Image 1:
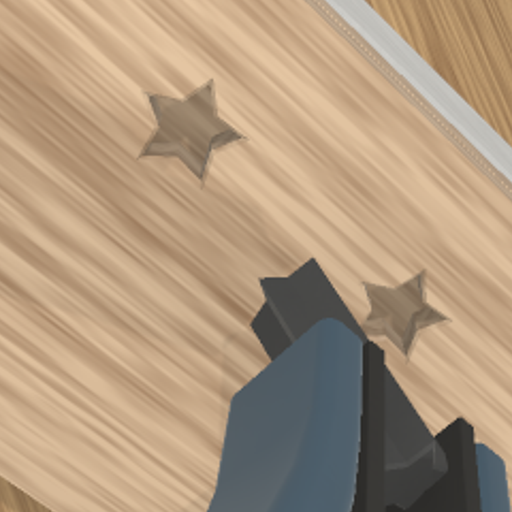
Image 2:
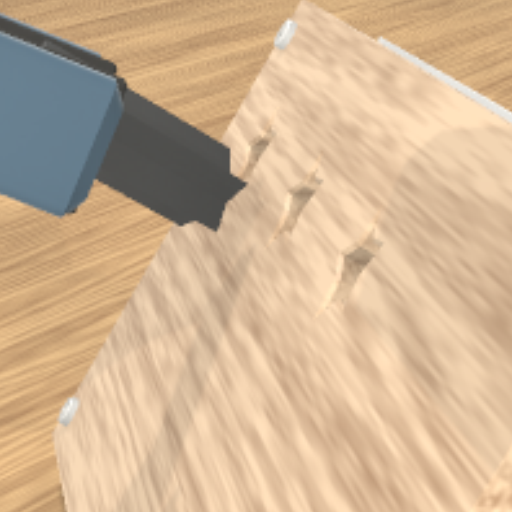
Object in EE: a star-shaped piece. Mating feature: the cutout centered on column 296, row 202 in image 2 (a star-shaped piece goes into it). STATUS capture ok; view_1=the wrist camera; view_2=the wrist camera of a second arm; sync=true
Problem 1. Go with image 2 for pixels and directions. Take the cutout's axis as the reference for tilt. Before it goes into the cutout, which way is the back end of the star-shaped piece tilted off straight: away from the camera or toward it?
The back end is tilted 27° toward the camera.
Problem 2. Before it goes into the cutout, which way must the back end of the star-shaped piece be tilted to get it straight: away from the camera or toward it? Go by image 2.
The back end must be tilted 27° away from the camera.
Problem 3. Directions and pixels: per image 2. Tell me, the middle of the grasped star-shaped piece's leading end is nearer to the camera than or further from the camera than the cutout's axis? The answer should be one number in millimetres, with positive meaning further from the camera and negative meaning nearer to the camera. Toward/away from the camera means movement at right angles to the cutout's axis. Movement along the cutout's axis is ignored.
14.9
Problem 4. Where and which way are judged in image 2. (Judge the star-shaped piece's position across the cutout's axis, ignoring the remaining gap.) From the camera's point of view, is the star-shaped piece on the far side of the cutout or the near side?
The far side
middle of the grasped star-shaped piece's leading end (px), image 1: (289, 294)
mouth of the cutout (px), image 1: (398, 315)
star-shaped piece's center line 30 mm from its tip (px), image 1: (398, 466)
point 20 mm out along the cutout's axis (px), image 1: (415, 391)
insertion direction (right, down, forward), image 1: [-0.09, -0.48, 0.87]
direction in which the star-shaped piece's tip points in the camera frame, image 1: [-0.43, -0.66, 0.61]
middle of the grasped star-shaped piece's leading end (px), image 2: (214, 194)
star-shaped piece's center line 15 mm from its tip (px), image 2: (131, 146)
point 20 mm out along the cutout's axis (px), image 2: (152, 122)
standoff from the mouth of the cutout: 6.2 mm
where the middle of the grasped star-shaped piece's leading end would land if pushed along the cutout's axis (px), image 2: (257, 217)
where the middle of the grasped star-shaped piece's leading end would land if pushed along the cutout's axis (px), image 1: (288, 273)
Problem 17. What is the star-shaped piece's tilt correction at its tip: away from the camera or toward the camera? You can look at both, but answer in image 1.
The tip needs 20° away from the camera.
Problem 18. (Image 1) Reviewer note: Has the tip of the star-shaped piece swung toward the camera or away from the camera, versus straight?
The tip has swung 20° toward the camera.
